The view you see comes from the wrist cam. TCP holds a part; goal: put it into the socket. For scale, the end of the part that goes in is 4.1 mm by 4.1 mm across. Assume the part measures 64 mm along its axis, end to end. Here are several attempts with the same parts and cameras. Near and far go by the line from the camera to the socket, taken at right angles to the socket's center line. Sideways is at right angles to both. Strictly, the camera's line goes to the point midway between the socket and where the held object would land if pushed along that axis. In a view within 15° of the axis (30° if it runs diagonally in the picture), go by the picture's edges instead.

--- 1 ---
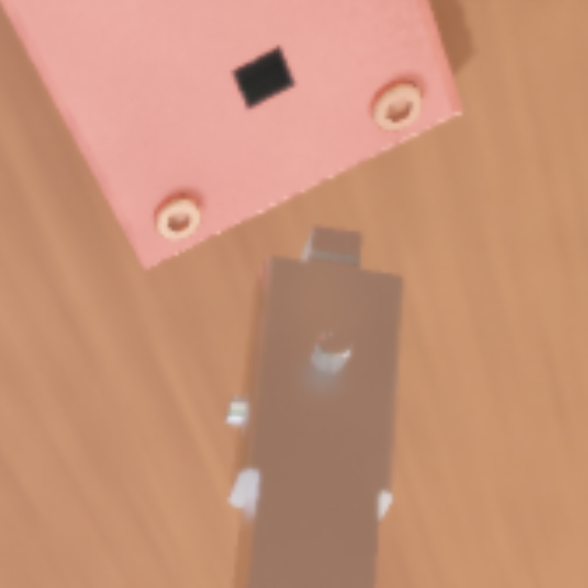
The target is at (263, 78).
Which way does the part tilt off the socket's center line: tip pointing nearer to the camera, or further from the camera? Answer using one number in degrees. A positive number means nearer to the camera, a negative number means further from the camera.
2

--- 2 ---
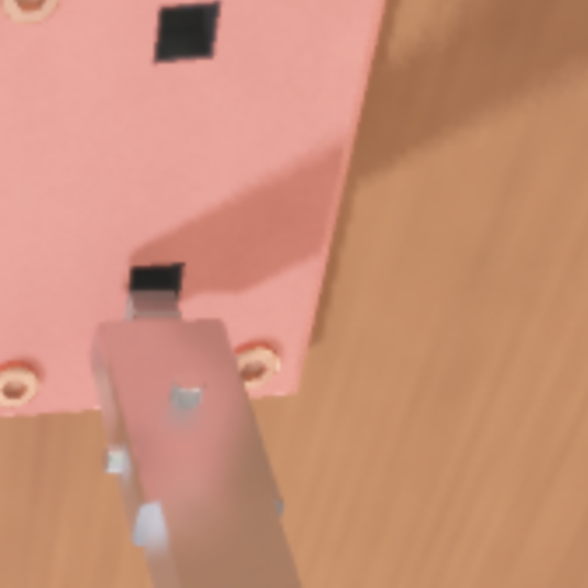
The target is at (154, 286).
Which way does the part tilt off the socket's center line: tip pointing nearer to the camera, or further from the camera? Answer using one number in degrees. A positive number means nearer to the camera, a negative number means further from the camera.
0

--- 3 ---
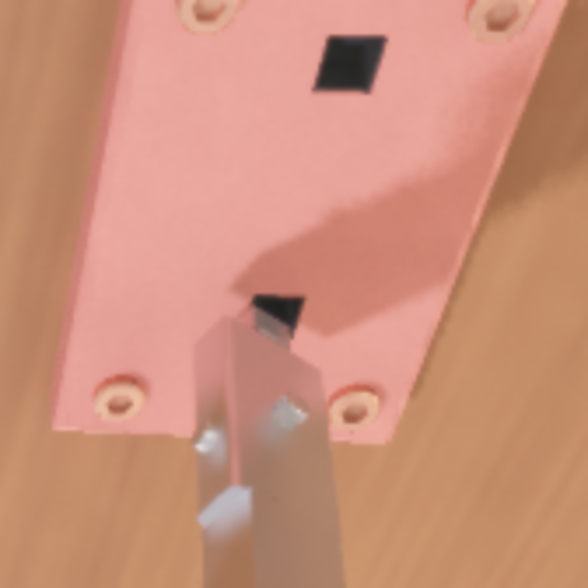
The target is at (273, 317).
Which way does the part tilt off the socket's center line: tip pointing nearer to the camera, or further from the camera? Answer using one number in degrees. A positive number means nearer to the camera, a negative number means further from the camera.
-2

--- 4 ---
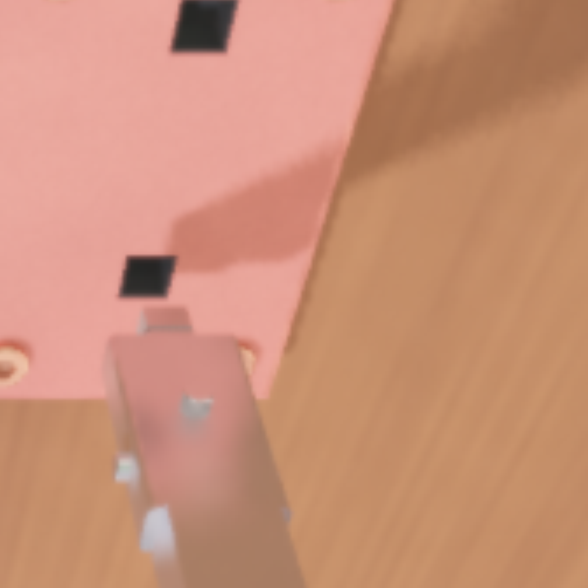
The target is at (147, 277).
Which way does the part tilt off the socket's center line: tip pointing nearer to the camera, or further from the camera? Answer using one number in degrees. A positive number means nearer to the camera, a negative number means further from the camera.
0

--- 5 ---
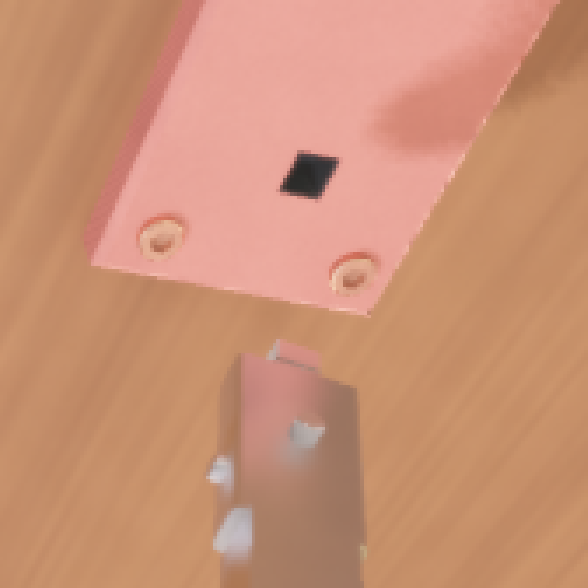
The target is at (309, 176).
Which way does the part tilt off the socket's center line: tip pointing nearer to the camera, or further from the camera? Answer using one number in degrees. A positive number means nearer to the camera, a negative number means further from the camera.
-10

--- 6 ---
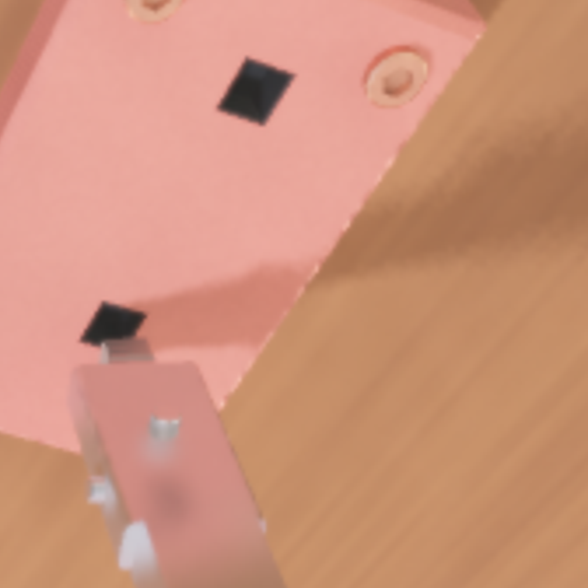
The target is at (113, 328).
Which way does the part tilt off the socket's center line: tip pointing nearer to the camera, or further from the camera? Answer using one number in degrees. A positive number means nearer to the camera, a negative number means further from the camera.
-2
